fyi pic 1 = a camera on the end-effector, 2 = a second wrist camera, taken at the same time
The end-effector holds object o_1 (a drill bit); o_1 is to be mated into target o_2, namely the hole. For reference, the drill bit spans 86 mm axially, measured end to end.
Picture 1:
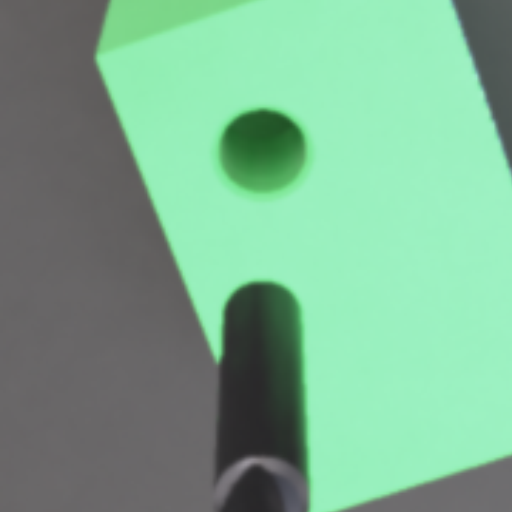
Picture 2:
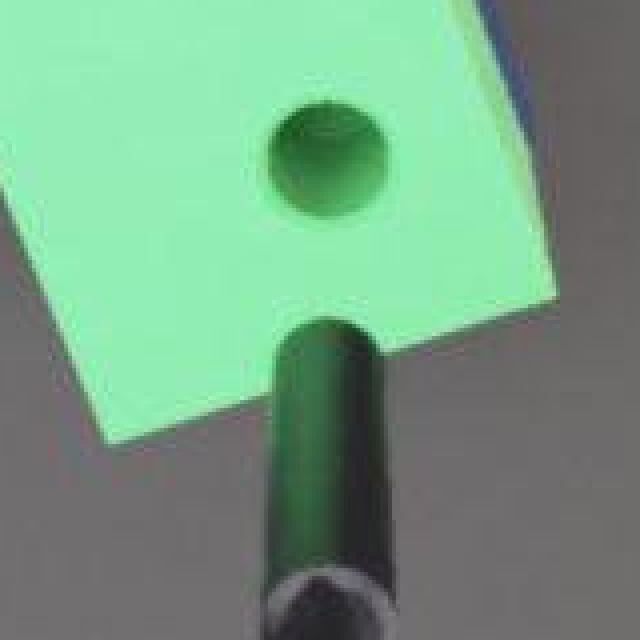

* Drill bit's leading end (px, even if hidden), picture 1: (262, 314)
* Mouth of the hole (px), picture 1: (262, 153)
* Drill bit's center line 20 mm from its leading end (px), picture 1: (262, 403)
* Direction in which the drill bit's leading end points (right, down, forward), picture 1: [0.00, -0.29, 0.96]
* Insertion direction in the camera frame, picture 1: [0.00, -0.29, 0.96]
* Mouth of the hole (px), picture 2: (328, 163)
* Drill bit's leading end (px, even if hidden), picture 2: (328, 365)
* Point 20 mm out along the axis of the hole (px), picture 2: (327, 250)
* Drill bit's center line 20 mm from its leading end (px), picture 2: (328, 491)
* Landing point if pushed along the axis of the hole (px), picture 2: (329, 149)
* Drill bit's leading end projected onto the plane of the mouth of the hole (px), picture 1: (262, 163)
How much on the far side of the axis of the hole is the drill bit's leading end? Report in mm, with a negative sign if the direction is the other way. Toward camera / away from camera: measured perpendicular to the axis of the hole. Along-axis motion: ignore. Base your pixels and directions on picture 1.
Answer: 1
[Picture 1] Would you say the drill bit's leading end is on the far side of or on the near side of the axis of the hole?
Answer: Far side
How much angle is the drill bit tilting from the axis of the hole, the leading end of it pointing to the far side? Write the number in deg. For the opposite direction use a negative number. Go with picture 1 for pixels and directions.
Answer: 0
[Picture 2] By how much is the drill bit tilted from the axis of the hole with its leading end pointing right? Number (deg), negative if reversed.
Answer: 0
